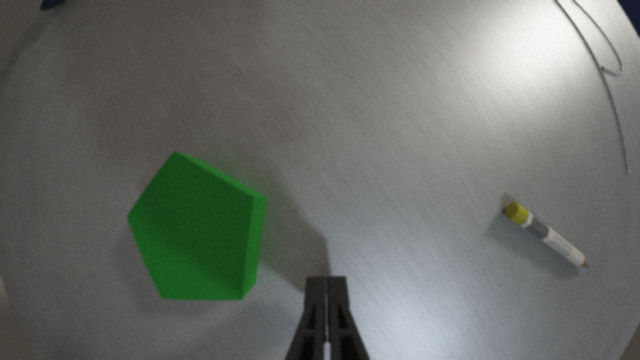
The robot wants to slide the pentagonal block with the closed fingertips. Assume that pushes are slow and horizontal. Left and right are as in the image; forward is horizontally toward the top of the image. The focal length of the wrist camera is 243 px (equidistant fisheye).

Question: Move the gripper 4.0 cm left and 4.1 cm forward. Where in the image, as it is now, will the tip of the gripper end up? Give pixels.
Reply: (214, 180)

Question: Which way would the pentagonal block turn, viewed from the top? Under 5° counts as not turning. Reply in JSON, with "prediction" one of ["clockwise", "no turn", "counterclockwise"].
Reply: {"prediction": "counterclockwise"}
